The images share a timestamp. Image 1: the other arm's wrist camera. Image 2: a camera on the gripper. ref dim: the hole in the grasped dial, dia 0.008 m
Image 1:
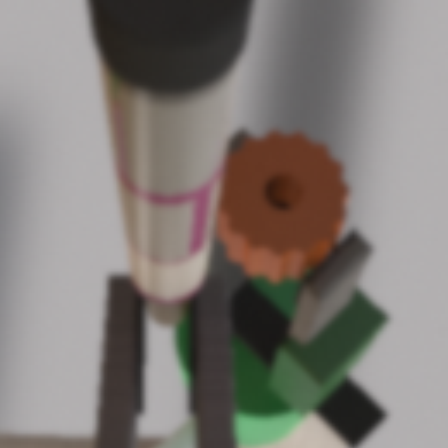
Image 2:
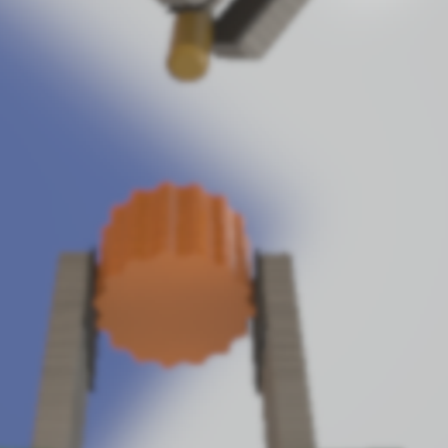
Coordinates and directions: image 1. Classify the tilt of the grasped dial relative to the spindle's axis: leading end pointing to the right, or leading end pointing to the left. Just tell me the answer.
left

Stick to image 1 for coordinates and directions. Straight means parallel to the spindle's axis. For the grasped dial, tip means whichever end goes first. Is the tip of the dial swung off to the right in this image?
No.

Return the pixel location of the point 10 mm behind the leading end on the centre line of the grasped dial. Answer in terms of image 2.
[174, 276]

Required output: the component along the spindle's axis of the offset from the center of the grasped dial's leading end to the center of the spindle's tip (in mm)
4.7 mm

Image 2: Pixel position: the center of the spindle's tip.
[186, 67]

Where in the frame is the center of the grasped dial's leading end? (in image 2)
[174, 241]

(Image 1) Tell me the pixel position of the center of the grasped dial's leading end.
[283, 191]

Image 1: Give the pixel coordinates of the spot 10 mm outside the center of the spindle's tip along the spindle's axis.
[167, 317]

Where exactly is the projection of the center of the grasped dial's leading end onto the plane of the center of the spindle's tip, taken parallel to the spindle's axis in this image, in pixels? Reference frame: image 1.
[286, 184]

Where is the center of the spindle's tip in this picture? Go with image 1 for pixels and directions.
[167, 308]

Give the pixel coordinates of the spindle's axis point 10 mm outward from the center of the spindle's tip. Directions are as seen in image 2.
[182, 96]

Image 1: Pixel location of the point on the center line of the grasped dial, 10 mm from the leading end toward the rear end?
[280, 207]

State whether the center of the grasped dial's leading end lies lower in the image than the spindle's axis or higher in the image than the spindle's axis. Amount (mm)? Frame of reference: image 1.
higher, 25.2 mm

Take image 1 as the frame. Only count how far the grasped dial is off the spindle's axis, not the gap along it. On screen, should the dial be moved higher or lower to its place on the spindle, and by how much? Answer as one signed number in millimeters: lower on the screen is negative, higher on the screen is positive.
-25.2 mm

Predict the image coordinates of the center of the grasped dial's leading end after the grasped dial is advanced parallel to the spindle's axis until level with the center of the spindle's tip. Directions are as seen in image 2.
[176, 226]

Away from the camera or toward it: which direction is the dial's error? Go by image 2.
Away from the camera.

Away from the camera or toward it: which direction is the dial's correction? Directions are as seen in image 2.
Toward the camera.

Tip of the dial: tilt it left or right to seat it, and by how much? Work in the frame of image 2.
Right by 4°
